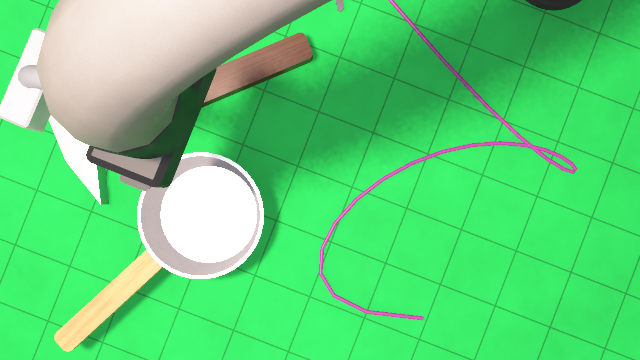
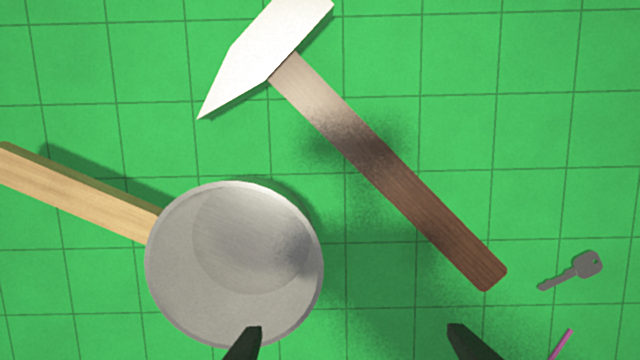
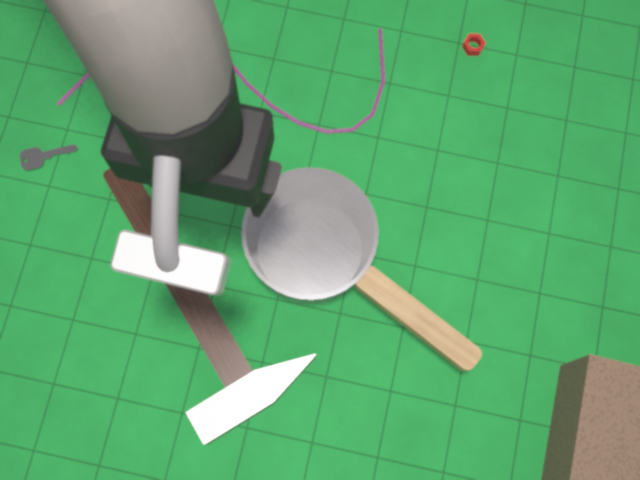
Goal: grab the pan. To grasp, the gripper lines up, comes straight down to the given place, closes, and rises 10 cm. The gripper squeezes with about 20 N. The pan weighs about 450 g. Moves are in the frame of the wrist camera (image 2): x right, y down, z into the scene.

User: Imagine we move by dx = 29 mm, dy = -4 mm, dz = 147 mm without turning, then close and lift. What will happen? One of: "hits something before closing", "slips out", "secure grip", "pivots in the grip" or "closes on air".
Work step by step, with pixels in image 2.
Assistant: Open fingertips: (332, 242) and (416, 241)
Their height above the table: 24 mm
Way in: a finger hits the pan at (322, 267).
Answer: hits something before closing
